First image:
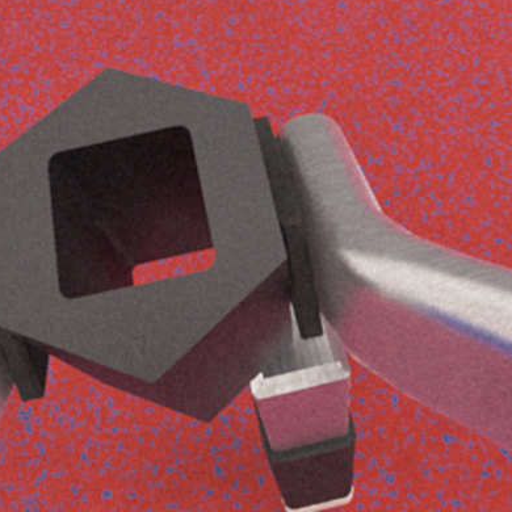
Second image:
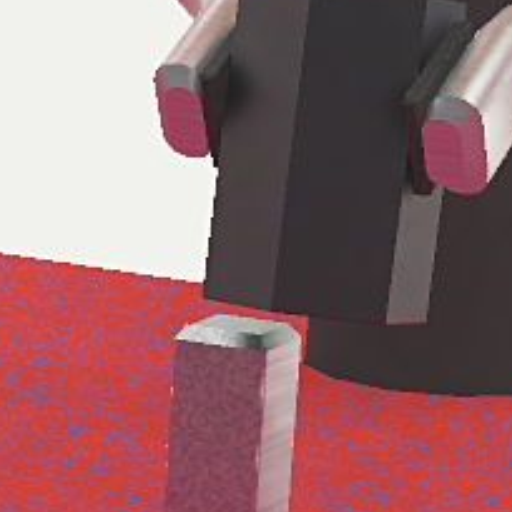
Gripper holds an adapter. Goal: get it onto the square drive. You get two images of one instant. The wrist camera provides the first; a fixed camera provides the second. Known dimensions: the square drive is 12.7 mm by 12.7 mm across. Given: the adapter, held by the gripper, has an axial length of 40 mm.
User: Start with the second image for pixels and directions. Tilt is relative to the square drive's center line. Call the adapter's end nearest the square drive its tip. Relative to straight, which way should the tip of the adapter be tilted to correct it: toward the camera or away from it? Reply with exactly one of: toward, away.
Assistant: away

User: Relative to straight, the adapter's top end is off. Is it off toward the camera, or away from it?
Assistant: away

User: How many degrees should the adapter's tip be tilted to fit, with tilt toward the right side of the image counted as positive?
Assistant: 3°

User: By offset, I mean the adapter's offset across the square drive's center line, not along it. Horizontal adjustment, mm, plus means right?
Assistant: -9.2 mm

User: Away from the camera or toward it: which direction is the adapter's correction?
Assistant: Away from the camera.

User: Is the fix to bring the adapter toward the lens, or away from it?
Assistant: Away from the lens, 9.2 mm.

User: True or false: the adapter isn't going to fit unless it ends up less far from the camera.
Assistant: False
